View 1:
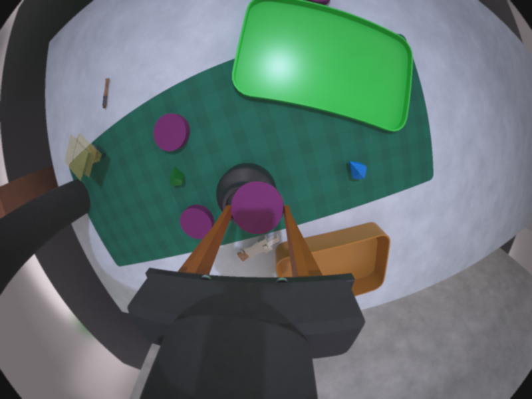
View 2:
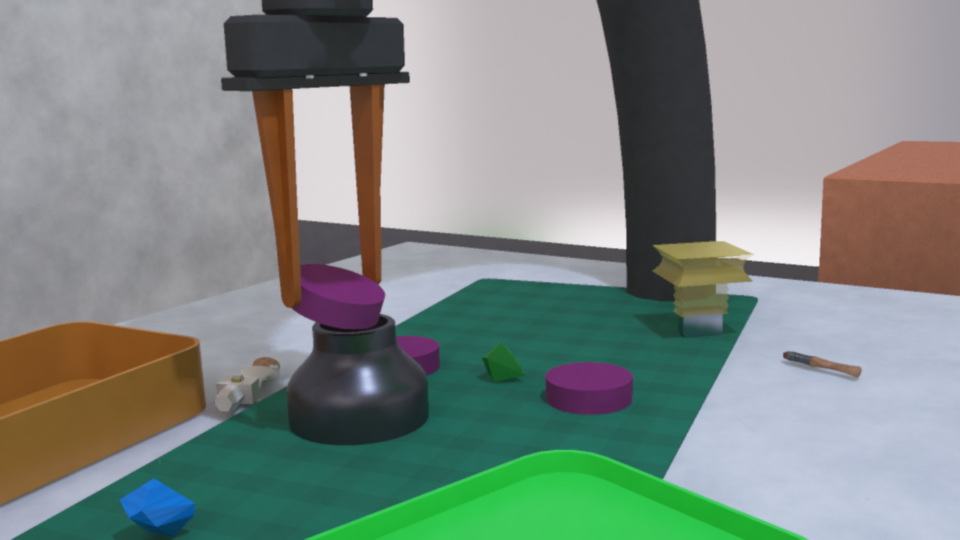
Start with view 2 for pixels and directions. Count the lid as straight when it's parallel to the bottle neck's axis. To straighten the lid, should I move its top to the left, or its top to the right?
Top to the left
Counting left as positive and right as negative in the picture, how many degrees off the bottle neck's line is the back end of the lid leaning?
-18°
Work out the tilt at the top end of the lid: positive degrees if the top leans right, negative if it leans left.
+18°
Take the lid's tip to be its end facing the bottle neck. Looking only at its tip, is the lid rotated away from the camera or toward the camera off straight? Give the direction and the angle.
Away from the camera, 8°
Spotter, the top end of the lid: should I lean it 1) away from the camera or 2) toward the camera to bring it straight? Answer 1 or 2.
1
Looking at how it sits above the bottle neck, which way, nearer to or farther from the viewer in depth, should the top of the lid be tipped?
Away from the viewer
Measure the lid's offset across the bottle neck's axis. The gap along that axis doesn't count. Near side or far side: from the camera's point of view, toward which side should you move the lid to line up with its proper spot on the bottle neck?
Far side
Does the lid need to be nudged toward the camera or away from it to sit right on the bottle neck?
Away from it
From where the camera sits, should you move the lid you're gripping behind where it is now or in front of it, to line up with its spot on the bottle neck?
Behind
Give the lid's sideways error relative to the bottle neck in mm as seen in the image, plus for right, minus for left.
-10.9 mm
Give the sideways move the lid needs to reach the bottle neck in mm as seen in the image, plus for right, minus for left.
+10.9 mm
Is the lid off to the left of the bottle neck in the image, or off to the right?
It's off to the left.
